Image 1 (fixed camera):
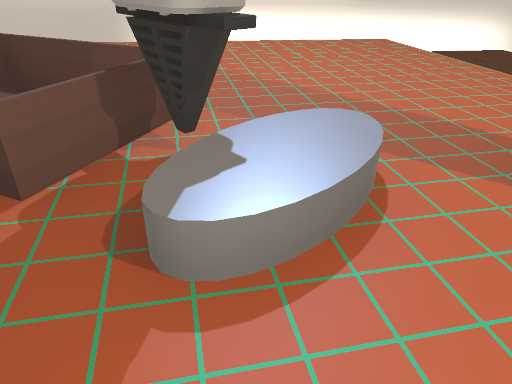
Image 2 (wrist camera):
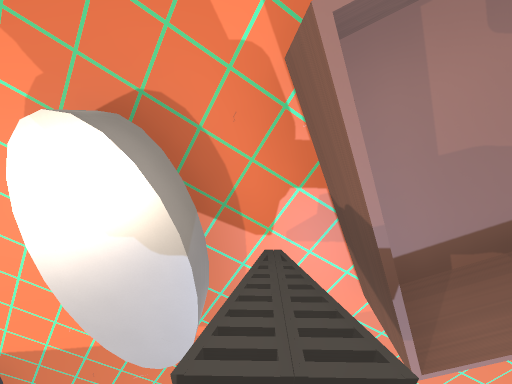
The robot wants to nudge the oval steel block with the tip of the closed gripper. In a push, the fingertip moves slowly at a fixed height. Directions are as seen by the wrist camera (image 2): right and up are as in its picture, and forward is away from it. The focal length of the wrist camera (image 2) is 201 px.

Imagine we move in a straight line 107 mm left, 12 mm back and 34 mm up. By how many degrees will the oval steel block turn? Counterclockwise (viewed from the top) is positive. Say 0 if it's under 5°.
41

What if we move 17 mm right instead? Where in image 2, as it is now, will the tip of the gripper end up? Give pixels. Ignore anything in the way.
[301, 254]

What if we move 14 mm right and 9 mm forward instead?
[293, 250]
